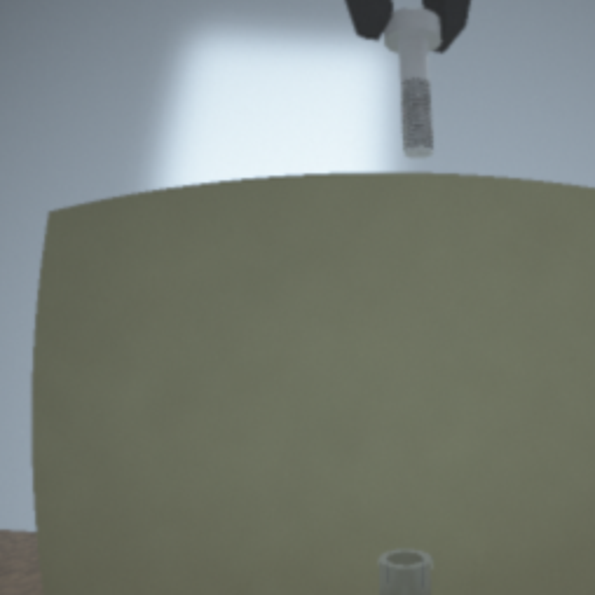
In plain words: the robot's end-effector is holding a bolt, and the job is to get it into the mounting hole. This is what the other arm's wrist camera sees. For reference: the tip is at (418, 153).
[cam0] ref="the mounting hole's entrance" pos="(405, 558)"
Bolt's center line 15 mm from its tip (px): (414, 75)
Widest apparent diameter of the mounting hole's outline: 37 px
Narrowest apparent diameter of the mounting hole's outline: 13 px
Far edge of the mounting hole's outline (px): (405, 551)
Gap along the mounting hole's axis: 65.3 mm
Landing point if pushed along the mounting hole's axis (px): (417, 552)

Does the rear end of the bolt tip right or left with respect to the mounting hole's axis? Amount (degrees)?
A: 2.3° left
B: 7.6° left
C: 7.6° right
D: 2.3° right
A

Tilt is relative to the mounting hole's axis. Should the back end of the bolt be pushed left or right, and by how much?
Right, 2.3°

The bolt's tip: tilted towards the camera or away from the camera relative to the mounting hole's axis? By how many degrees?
1.0° away

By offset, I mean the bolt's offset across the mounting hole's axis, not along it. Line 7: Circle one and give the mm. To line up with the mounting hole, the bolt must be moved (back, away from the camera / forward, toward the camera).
Forward, toward the camera, 2.7 mm
